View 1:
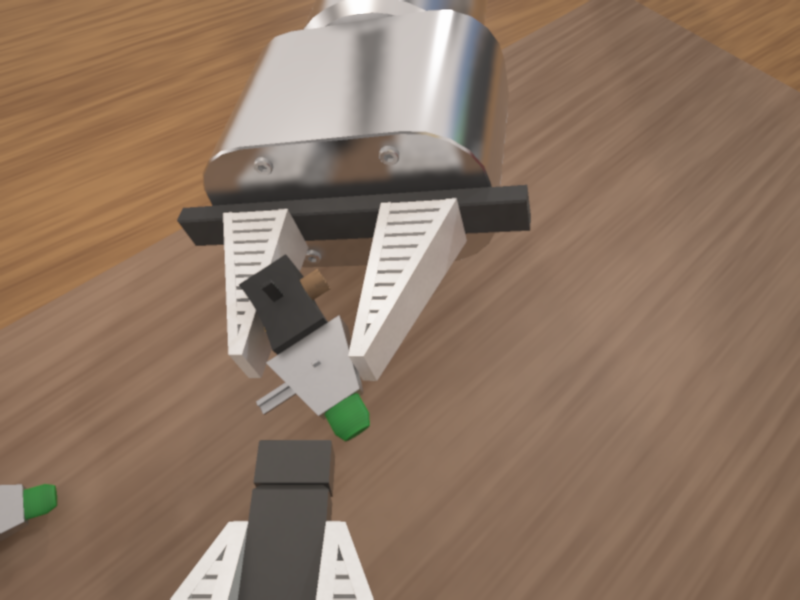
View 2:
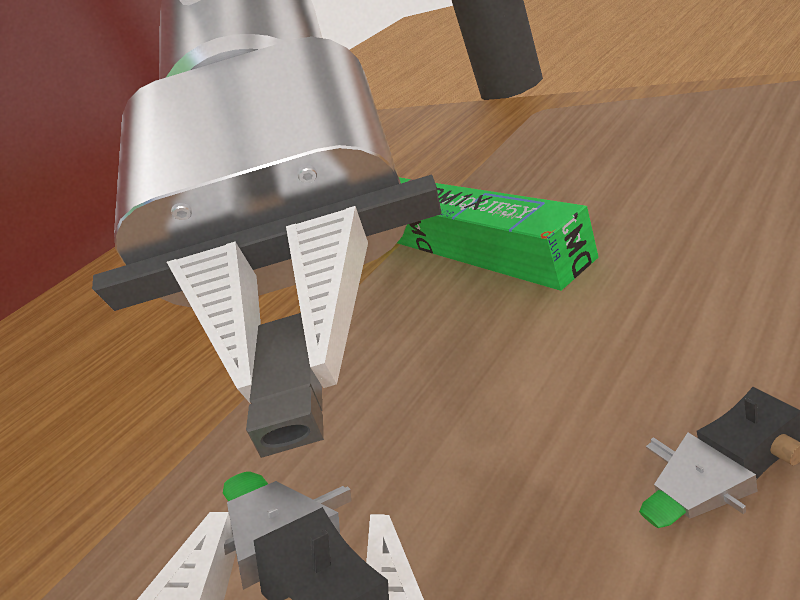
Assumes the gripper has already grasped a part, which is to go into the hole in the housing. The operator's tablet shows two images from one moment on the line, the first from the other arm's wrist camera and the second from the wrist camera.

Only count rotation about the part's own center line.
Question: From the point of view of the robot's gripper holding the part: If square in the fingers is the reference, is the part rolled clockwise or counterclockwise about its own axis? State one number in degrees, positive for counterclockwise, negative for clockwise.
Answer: 2
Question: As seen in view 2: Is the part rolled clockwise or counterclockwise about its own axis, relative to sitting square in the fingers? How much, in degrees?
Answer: Counterclockwise, 2°
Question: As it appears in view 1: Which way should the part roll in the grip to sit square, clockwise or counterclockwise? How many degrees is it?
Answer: Counterclockwise, 2°
